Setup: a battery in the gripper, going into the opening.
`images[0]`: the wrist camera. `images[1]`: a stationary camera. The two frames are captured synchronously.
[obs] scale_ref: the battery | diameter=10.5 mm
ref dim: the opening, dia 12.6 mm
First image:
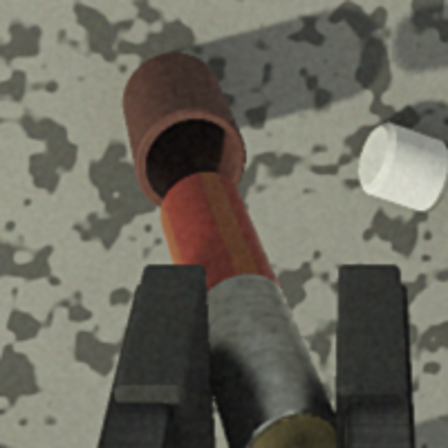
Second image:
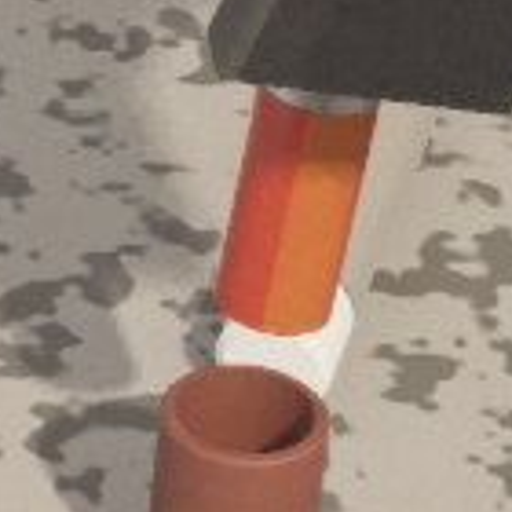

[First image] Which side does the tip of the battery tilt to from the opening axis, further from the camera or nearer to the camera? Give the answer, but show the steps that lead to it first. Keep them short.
If it were straight, the battery would be seen about 27° from end-on
It's seen about 34° from end-on
Its rear end leans 34 - 27 = 7° further from the camera, so its tip points nearer to the camera
Answer: Nearer

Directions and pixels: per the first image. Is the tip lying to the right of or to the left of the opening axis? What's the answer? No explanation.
Left

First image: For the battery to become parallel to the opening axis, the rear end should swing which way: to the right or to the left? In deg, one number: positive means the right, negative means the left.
-2

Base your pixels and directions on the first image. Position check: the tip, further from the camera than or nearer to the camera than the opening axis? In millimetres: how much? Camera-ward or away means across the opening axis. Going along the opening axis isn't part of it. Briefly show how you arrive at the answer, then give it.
The first image: tip at (200, 208), opening at (191, 162)
The second image: tip at (271, 307), opening at (245, 411)
Let g be the gap along the axis, d the offset away from the first image's camera, and s the offset to the right in the first image
s ≈ -0.6 mm
In the first image it looks 5.7 mm out along the axis: 0.42 g + 0.91 d = 5.7
In the second image it looks 9.2 mm out along the axis: 0.81 g + 0.29 d + 0.51 s = 9.2
Solving: g = 11.4 mm, d = 1.0 mm
Answer: 1.0 mm further

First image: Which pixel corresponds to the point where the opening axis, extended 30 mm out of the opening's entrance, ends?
(226, 271)

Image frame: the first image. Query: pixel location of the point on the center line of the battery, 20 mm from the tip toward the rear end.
(235, 304)

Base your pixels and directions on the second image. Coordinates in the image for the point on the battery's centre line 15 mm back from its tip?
(304, 158)

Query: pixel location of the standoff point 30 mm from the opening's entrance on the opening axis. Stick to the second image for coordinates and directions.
(278, 127)

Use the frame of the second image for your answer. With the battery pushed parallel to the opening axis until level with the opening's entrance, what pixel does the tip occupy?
(259, 413)

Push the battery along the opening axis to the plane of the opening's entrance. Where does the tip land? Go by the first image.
(189, 171)
